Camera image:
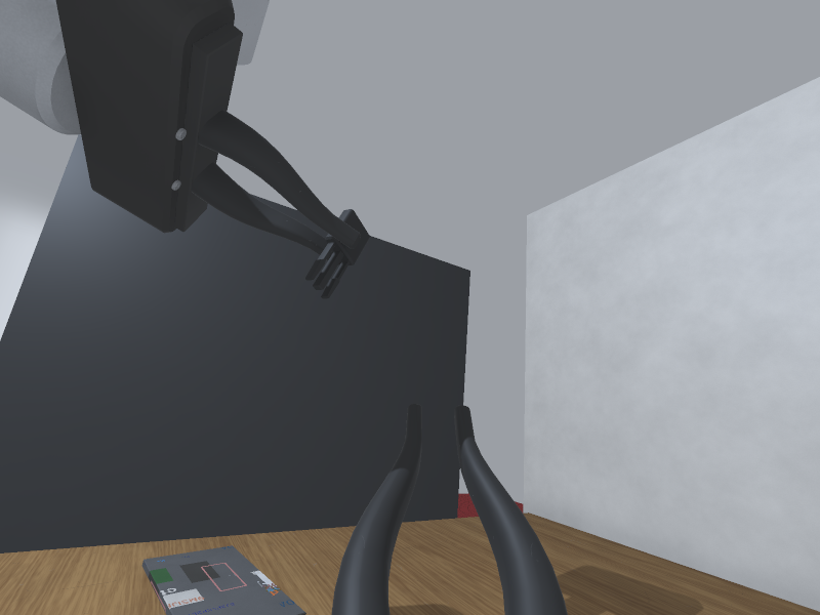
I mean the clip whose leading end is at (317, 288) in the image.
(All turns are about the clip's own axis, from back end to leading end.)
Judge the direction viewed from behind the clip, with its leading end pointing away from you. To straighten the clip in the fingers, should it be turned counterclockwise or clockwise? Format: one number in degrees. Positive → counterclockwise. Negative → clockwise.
-30.8

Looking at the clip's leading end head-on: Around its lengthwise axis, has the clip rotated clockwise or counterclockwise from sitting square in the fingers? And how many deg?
30.8° clockwise

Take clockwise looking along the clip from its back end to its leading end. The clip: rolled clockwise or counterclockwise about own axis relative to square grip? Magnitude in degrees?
30.8° counterclockwise

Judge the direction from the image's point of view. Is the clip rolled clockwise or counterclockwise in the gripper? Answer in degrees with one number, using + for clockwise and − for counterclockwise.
30.8
